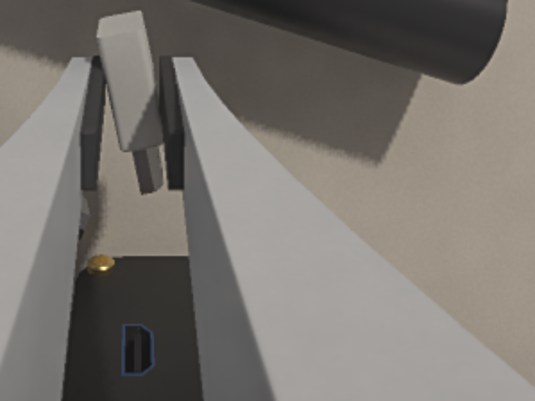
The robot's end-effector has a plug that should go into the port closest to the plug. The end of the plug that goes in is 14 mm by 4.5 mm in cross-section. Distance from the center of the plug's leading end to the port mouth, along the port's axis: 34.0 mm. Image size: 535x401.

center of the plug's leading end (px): [151, 177]
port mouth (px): [137, 348]
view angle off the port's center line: 56°
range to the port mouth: 17.9 cm
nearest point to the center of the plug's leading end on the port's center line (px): [138, 183]
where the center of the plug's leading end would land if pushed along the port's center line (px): [151, 340]
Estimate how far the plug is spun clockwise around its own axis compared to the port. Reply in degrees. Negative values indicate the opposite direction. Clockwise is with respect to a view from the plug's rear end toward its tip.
0
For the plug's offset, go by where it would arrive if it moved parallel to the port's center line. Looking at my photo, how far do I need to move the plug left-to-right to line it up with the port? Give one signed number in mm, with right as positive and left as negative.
-2.7 mm
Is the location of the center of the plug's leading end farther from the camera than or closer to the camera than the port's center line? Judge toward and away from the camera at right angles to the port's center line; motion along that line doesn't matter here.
farther
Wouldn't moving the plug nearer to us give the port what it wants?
Yes
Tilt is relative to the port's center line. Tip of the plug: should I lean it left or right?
Left.
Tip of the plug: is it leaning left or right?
Right.
